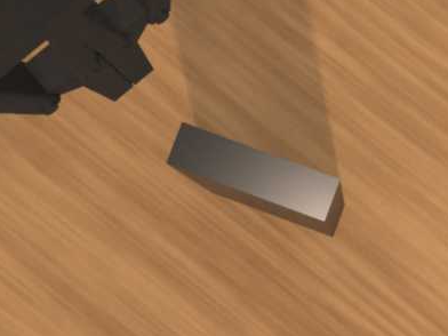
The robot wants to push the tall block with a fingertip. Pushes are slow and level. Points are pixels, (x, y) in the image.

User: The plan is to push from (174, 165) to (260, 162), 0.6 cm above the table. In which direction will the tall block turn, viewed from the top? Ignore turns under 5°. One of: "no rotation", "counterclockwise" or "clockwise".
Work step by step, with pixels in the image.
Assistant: In the image, it goes mostly right.
The center of mass is at (267, 187). Projected to the push's height, it's at (277, 197).
The push's line passes above the center of mass.
Pushing right, above the center of mass, turns it clockwise.
Answer: clockwise
